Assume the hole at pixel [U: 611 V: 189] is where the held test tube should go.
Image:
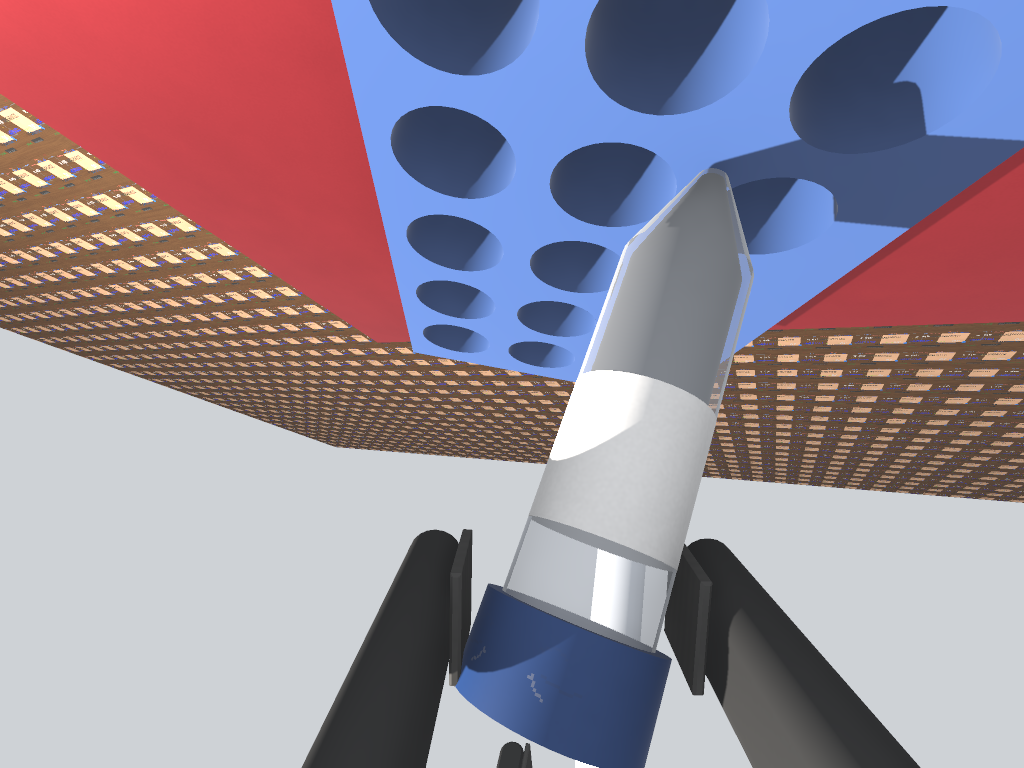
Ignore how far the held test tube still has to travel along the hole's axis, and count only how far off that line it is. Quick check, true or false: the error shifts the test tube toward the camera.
True

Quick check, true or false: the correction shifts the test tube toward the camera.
False

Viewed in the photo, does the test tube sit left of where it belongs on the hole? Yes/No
No

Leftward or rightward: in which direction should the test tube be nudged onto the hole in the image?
Leftward

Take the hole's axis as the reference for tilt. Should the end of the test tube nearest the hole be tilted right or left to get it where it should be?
left

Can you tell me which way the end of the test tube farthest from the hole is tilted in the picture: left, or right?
Left
